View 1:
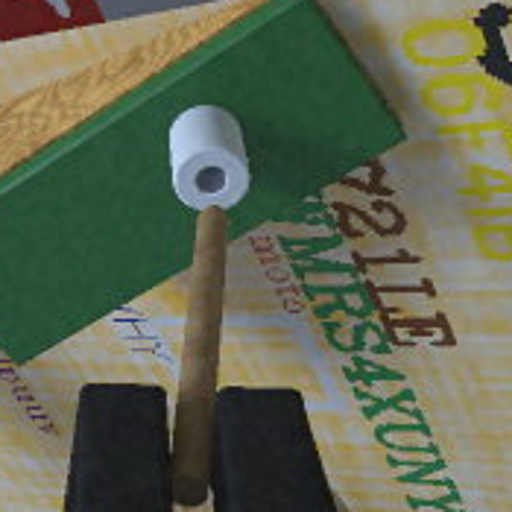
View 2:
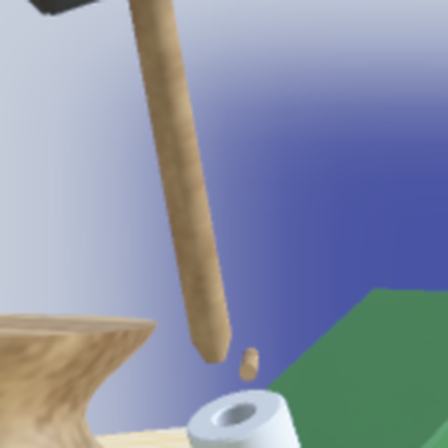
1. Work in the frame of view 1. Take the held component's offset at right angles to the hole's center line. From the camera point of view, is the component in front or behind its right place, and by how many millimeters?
Behind, 1.2 mm

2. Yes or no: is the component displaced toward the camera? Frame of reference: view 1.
No

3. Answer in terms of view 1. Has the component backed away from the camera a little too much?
Yes

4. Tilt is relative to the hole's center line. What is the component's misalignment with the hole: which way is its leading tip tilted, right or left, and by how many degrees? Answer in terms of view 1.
Right, 7.3 degrees
